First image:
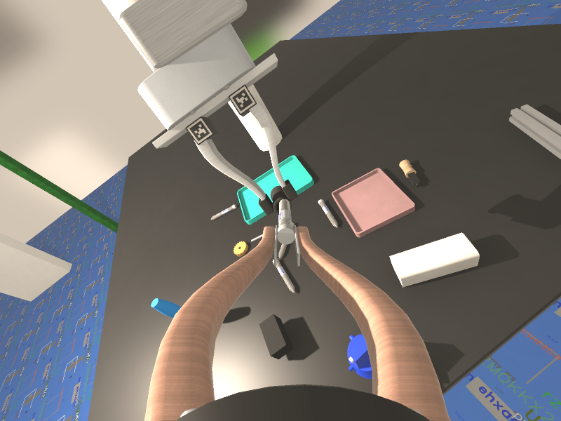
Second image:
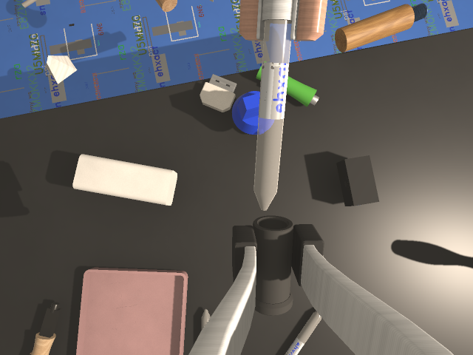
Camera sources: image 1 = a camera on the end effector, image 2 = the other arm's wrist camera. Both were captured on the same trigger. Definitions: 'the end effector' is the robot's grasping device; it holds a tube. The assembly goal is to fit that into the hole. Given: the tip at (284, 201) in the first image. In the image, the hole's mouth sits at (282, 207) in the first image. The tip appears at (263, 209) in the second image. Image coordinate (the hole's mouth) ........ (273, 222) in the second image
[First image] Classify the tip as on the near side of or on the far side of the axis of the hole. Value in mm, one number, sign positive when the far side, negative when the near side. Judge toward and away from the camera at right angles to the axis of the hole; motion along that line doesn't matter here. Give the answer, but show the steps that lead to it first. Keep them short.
The first image: tip at (284, 201), hole at (282, 207)
The second image: tip at (263, 209), hole at (273, 222)
Let g be the gap along the axis, d the offset away from the first image's camera, and s the offset to the right in the first image
s ≈ 2.7 mm
In the first image it looks -4.6 mm out along the axis: 0.37 g + 0.93 d - 0.01 s = -4.6
In the second image it looks 5.0 mm out along the axis: 0.92 g + 0.38 d + 0.06 s = 5.0
Solving: g = 8.7 mm, d = -8.4 mm
So: -8.4
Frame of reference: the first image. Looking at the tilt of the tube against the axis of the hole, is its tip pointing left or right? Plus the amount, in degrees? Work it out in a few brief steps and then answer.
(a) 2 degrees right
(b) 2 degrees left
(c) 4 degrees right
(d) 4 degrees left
Tip at (284, 201)
50 mm back along its center line: (285, 221)
If it were straight, that would be at (290, 225)
The difference has a component of 4.4 px left
At about 1.43 px/mm, that's 4.4 / 1.43 = 3.1 mm
Its back end leans asin(3.1 / 50) = 4° that way, so its tip points right
So: c
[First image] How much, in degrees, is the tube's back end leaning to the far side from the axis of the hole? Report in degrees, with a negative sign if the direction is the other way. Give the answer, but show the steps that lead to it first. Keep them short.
If it were straight, the tube would be seen about 20° from end-on
It's seen about 17° from end-on
Its back end leans 20 - 17 = 3° to the near side, so its tip points to the far side
So: -3
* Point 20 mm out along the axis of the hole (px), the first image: (284, 215)
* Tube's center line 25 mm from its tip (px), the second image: (268, 148)
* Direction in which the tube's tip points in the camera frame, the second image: [-0.05, 0.94, 0.34]
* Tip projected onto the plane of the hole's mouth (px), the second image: (263, 229)
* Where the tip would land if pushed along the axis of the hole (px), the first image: (283, 198)
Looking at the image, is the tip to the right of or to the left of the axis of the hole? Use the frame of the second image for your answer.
Left
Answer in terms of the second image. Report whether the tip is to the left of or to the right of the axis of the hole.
Left
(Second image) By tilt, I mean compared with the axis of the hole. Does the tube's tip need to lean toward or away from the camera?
It needs to lean toward the camera.
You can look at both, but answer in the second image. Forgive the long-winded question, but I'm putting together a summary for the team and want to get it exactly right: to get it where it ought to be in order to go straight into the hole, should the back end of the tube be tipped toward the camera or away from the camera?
Away
